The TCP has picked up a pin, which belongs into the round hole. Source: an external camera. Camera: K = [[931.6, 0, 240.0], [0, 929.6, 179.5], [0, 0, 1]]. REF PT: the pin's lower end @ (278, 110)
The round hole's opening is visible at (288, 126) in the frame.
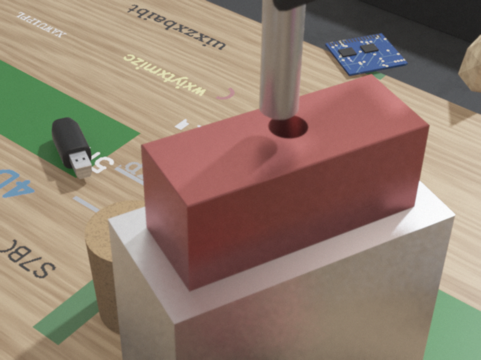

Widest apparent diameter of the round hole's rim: 40 px
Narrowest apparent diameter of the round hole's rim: 24 px
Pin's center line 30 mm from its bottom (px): (283, 25)
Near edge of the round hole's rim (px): (287, 138)
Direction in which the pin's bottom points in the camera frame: [-0.02, 0.76, 0.65]
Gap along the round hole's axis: 8.2 mm
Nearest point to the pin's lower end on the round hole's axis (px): (289, 105)
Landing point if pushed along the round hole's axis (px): (277, 131)
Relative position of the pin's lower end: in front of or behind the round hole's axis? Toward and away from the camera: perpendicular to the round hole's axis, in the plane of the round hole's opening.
In front
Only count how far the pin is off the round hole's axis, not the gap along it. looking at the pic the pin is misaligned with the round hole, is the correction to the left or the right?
to the right
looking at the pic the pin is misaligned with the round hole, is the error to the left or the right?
to the left
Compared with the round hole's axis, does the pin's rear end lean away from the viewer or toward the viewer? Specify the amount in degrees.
0 degrees
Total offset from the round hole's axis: 4.4 mm
